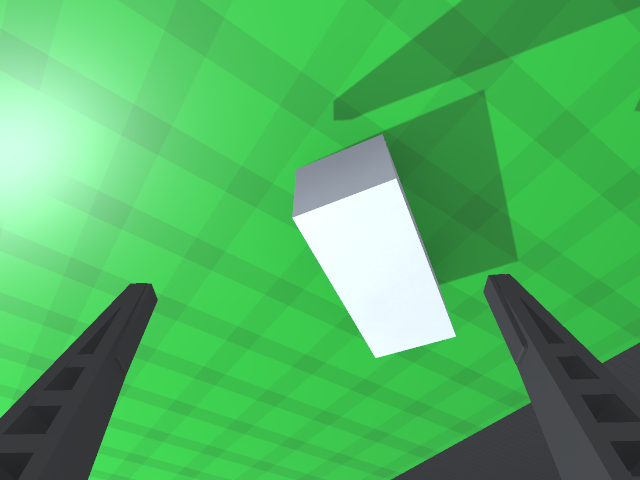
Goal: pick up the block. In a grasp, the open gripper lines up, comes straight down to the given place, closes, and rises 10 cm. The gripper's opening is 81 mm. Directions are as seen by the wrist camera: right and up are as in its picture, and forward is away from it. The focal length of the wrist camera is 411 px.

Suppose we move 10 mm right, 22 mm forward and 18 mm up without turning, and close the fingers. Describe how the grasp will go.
It's held firmly, and lifts cleanly.

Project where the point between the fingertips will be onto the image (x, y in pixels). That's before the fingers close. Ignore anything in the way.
(351, 219)

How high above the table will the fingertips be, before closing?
25 mm

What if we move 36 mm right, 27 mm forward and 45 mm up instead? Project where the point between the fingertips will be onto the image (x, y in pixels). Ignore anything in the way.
(435, 133)

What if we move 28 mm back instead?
(319, 305)

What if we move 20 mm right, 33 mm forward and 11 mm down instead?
(381, 308)

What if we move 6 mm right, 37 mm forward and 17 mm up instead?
(337, 223)

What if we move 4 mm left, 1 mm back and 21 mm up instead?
(304, 201)

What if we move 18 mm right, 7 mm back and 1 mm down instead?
(396, 296)

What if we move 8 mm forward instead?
(319, 283)

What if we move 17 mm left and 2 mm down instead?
(249, 294)
